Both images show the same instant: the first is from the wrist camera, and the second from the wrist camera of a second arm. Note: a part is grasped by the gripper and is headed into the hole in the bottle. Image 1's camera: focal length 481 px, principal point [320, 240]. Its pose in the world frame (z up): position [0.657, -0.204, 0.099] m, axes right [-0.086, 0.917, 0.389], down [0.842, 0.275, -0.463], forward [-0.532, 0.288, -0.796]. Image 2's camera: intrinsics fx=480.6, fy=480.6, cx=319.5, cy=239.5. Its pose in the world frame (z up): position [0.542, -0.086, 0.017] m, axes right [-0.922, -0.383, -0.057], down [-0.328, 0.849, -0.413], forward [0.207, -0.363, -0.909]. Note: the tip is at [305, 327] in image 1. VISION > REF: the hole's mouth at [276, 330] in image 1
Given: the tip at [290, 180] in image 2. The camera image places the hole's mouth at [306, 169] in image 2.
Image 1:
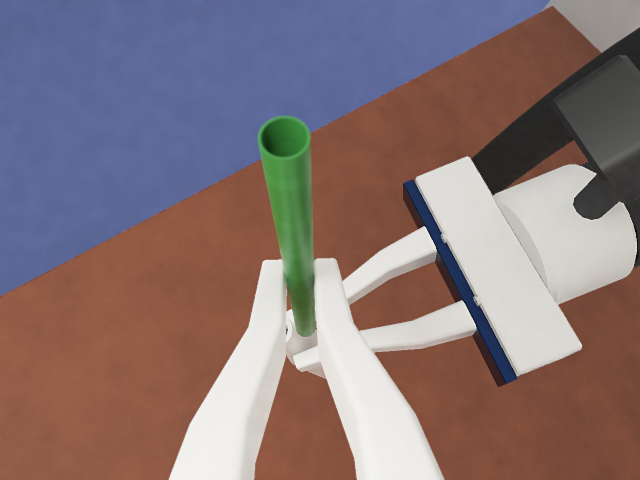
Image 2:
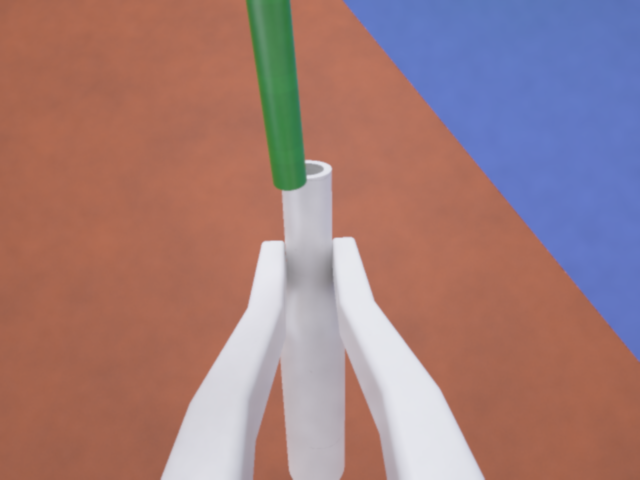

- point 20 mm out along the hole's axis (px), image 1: [261, 321]
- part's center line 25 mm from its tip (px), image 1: [304, 312]
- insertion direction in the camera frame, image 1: [0.22, 0.35, 0.91]
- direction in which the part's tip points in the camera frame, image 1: [0.00, 0.39, 0.92]
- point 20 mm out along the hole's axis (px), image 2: [303, 95]
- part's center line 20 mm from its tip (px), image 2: [280, 106]
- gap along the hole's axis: 1.8 mm
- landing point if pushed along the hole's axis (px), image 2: [290, 187]
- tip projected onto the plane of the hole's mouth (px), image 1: [306, 327]
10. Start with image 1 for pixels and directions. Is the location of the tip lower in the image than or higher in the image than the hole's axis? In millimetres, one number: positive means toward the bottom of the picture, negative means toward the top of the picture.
-0.5
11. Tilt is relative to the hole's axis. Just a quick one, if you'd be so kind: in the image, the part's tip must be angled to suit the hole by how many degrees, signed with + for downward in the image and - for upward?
-1.8°
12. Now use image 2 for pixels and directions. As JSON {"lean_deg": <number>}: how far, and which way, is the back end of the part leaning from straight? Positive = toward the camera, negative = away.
{"lean_deg": 12.9}
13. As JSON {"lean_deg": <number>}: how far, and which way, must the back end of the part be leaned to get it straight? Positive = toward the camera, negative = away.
{"lean_deg": -12.9}
